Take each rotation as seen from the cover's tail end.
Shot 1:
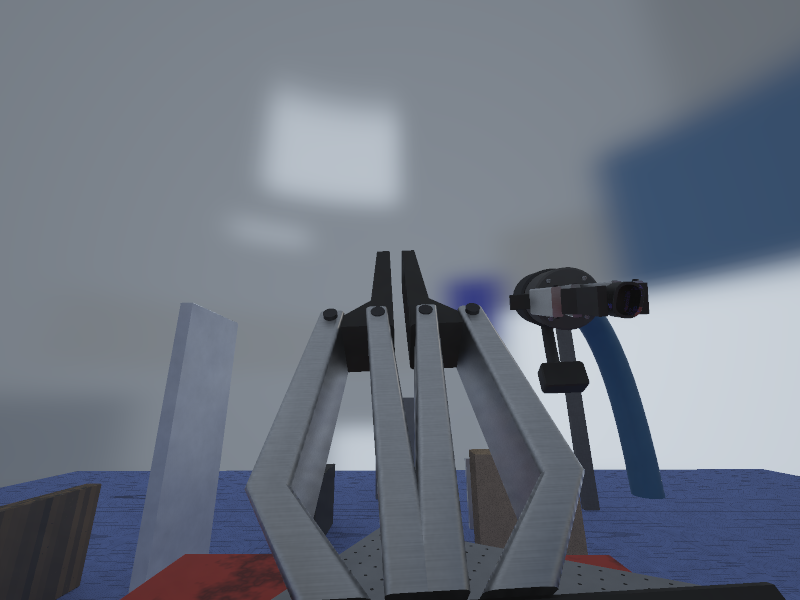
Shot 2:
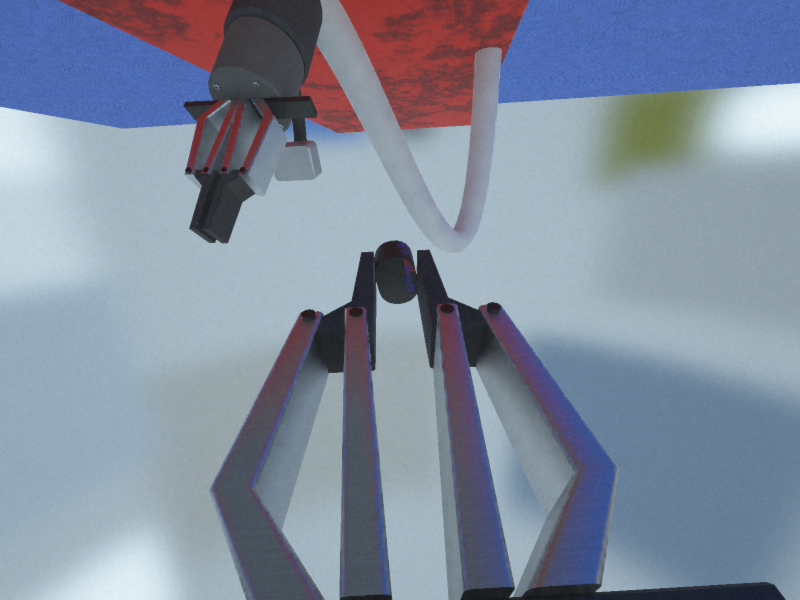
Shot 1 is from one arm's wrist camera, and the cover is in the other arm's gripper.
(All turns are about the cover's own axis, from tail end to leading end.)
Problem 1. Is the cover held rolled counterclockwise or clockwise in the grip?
Counterclockwise
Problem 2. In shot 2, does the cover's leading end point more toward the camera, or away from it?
Away
